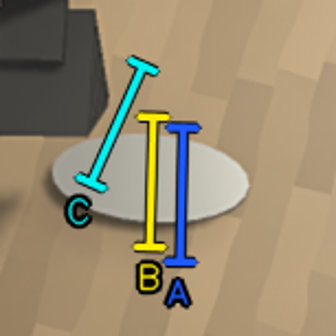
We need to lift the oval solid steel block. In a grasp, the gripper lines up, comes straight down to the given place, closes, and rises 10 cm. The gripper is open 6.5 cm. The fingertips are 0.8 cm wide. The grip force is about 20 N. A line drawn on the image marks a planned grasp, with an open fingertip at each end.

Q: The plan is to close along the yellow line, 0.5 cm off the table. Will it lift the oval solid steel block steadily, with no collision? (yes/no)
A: yes
